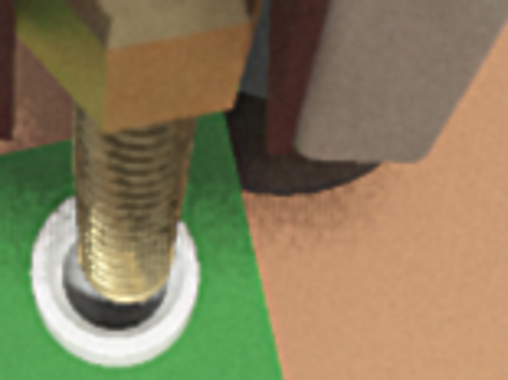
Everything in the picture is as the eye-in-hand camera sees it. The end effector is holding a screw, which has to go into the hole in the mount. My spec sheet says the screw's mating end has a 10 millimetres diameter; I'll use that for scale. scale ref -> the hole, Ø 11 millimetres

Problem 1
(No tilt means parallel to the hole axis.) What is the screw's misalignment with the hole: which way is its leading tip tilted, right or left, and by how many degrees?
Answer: Left, 2 degrees
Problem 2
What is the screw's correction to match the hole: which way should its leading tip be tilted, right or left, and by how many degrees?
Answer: Right, 2 degrees
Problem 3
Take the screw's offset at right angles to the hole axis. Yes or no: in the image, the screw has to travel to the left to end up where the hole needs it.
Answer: Yes
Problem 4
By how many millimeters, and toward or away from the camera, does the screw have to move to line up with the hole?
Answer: 1 mm toward the camera.
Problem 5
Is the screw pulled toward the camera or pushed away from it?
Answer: pushed
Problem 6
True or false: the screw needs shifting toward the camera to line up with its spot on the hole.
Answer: True
